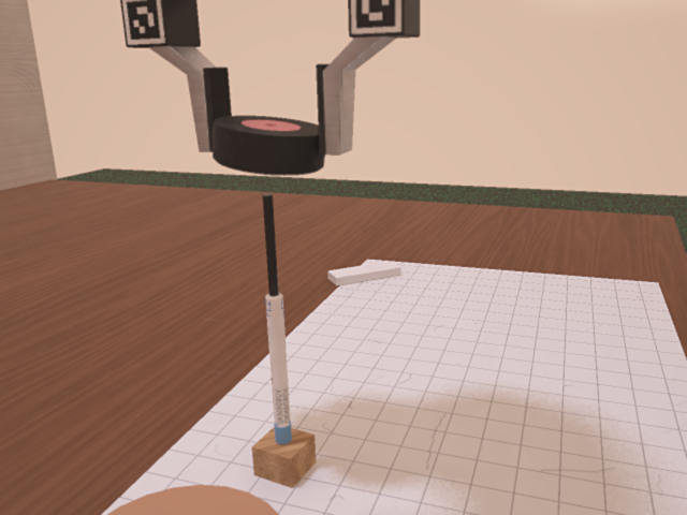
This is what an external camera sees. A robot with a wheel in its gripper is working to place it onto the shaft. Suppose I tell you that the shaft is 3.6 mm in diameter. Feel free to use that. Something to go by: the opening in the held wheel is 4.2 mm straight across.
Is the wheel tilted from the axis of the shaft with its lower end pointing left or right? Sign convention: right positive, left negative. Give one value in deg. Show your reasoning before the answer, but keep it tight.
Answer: Lower end at (268, 162)
10 mm back along its center line: (270, 133)
If it were straight, that would be at (267, 133)
The difference has a component of 3.6 px right
At about 2.95 px/mm, that's 3.6 / 2.95 = 1.2 mm
Its top leans asin(1.2 / 10) = 7° that way, so its lower end points left
=> -7

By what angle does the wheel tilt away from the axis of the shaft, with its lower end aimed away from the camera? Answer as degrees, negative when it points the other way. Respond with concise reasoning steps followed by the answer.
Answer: If it were straight, the wheel would be seen about 82° from end-on
It's seen about 77° from end-on
Its top leans 82 - 77 = 5° closer to the camera, so its lower end points farther from the camera
=> 5

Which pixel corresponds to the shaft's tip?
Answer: (267, 194)

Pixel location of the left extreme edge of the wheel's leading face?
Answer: (212, 158)

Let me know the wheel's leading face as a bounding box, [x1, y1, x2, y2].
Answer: [212, 150, 323, 176]

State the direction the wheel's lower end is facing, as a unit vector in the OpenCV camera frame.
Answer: [-0.10, 0.93, 0.35]

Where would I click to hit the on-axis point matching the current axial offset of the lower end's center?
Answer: (265, 162)

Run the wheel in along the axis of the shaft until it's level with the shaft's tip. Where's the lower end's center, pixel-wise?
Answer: (271, 194)

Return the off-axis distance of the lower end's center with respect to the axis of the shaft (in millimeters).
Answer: 1.3 mm
